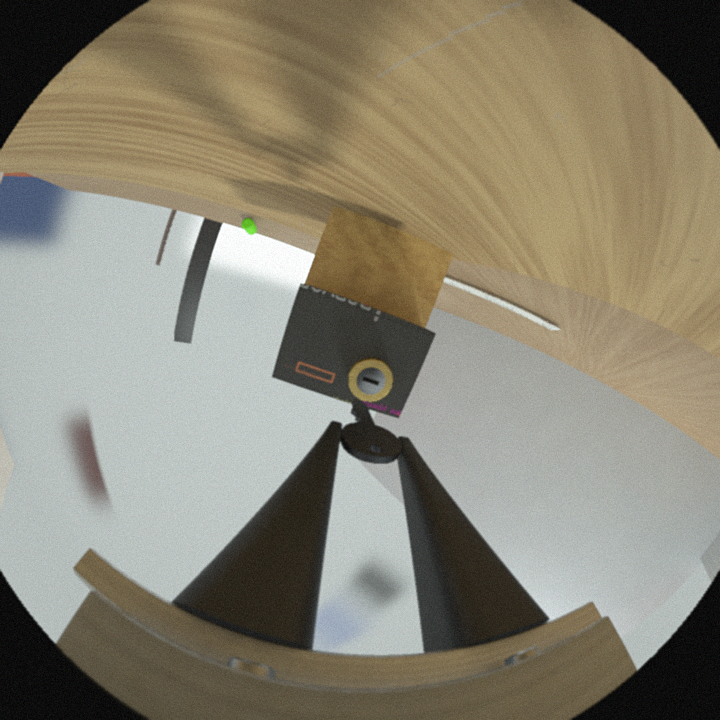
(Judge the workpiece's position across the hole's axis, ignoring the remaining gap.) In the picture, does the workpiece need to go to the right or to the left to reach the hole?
It needs to go to the right.

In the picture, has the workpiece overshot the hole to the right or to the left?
It has overshot to the left.

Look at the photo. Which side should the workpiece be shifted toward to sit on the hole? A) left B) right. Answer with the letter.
B

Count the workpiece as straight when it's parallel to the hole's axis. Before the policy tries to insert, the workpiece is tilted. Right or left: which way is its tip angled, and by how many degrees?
Left, 6.7 degrees

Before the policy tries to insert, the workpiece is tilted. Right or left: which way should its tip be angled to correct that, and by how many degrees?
Right, 6.7 degrees

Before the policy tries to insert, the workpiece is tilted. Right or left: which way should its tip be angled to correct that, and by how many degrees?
Right, 6.7 degrees

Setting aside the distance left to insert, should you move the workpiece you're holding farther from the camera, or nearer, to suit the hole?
Nearer

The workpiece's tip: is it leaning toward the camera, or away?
toward

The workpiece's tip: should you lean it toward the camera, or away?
away

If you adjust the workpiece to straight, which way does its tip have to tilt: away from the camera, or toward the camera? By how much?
Away from the camera, 3.3 degrees
